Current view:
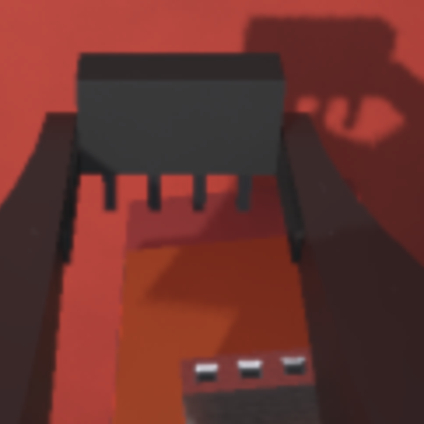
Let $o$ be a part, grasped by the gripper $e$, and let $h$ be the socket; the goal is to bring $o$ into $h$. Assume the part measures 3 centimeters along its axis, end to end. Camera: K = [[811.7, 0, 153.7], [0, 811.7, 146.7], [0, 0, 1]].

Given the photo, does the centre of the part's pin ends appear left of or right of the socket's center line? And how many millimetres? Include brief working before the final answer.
Leading end at (176, 206), socket at (272, 368)
Gap along the axis ≈ 27.2 mm
Pushed straight in, it lands at (191, 325)
Its miss has a component of 76.0 px left
Scale that way ≈ 5.31 px/mm
Offset = 76.0 / 5.31 = 14.3 mm
Final answer: 14.3 mm left
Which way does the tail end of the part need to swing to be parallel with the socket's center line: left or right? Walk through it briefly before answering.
Leading end at (176, 206)
30 mm back along its center line: (179, 66)
If it were straight, that would be at (156, 51)
The difference has a component of 22.5 px right
At about 6.12 px/mm, that's 22.5 / 6.12 = 3.7 mm
Its tail end leans asin(3.7 / 30) = 7° that way, so its leading end points left
Final answer: left
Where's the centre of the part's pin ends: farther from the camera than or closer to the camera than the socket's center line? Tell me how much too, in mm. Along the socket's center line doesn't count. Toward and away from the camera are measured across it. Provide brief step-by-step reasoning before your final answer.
Leading end at (176, 206), socket at (272, 368)
Gap along the axis ≈ 27.2 mm
Pushed straight in, it lands at (191, 325)
Its miss has a component of 49.6 px farther from the camera
Scale that way ≈ 3.52 px/mm
Offset = 49.6 / 3.52 = 14.1 mm
Final answer: 14.1 mm farther
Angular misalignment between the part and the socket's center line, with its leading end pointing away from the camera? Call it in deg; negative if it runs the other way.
11
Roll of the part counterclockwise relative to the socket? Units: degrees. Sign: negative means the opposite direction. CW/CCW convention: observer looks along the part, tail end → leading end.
0
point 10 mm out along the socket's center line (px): (269, 324)
